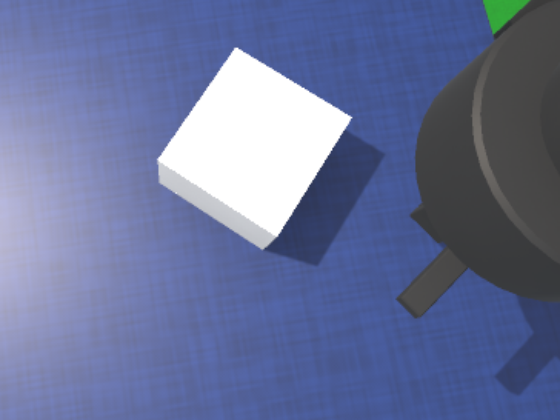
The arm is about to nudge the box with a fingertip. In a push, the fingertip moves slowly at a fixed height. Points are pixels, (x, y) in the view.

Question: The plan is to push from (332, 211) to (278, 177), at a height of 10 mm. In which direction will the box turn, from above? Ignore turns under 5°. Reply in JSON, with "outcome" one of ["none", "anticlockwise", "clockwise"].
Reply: {"outcome": "none"}
